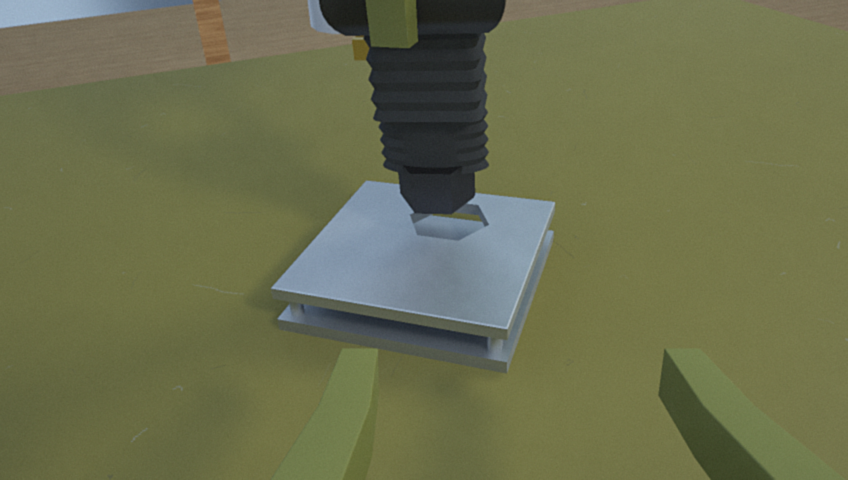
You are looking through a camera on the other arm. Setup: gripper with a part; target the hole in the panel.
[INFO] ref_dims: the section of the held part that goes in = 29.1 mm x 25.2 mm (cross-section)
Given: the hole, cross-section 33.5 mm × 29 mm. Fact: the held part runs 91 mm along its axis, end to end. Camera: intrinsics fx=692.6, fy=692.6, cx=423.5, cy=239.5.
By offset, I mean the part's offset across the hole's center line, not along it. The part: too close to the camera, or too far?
Too close
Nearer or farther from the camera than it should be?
nearer
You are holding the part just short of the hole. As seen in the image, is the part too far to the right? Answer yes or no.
No
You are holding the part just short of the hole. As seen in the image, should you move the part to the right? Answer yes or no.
Yes
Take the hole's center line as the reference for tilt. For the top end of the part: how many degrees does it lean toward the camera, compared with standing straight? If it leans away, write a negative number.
+3°
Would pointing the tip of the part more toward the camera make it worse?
No
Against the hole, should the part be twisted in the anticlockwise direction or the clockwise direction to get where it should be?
clockwise
